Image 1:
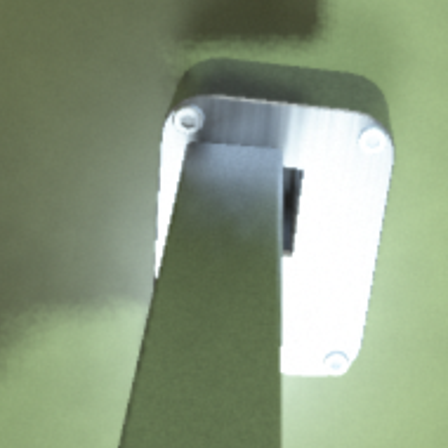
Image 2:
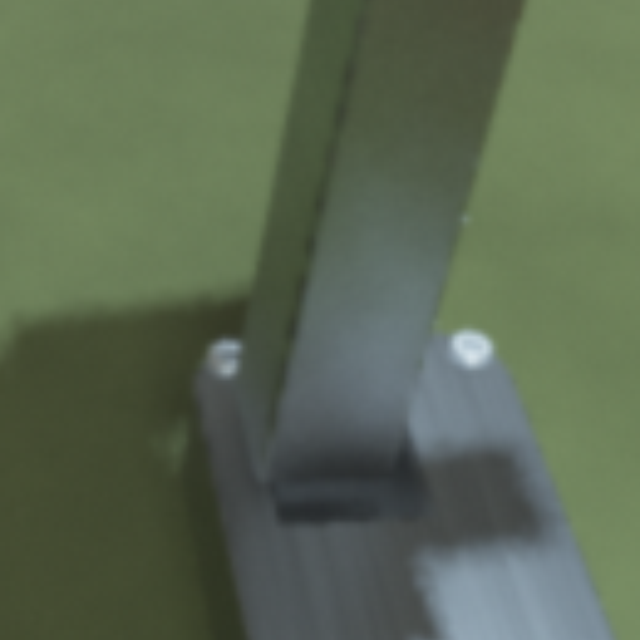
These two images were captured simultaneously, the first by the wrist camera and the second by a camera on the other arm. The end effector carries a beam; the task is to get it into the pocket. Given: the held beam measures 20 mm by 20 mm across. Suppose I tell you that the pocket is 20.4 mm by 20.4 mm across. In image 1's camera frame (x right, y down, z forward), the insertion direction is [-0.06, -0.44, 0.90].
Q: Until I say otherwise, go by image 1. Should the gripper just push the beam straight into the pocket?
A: No. Swing the beam's tail end 2° left, pivoting on its leading end. Shift the beam 3.8 mm right and 5.3 mm away from the camera. Then guide it straight in.
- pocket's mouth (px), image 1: (246, 209)
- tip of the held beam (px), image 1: (231, 187)
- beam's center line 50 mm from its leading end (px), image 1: (214, 342)
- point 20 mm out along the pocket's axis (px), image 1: (238, 262)
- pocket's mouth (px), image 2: (341, 460)
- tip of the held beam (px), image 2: (311, 428)
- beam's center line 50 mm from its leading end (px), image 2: (376, 156)
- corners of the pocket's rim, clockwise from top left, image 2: (258, 411), (394, 405), (429, 511), (285, 519)
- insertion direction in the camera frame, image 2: [-0.07, 0.78, 0.62]
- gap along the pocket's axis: 1.0 mm
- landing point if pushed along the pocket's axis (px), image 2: (310, 432)
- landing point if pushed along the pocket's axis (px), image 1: (232, 185)
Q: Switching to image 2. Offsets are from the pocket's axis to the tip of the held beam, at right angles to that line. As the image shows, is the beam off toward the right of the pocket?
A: No
